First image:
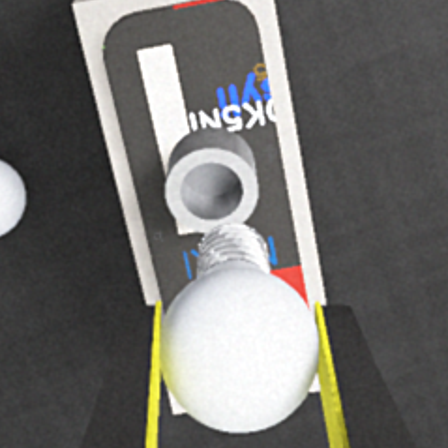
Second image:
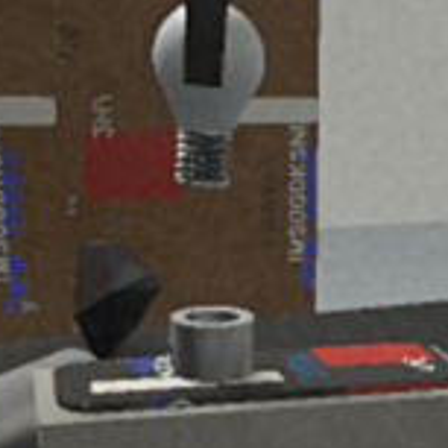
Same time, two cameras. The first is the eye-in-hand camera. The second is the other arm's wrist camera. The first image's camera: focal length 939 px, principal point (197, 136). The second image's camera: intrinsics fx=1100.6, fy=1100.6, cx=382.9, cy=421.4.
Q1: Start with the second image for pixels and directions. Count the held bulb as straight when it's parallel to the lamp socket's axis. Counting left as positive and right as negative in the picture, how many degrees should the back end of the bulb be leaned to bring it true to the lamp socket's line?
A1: 5°
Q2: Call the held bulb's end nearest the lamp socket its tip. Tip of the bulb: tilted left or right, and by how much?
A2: Left by 5°
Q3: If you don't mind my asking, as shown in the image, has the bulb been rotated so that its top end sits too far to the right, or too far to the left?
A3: Its top end sits 5° too far to the right.
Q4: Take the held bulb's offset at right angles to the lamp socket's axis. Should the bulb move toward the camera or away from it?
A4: toward
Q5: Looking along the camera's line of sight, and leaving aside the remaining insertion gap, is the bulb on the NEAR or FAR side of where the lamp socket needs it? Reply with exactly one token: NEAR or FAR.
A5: FAR
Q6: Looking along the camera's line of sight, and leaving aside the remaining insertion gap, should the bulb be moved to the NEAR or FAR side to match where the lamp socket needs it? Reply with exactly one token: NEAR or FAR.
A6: NEAR
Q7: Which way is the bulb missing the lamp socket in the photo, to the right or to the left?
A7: It's missing it to the left.
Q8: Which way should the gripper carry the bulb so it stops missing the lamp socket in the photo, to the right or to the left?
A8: It should carry it to the right.
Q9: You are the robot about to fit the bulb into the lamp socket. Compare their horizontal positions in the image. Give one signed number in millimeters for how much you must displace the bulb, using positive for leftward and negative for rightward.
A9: -2 mm
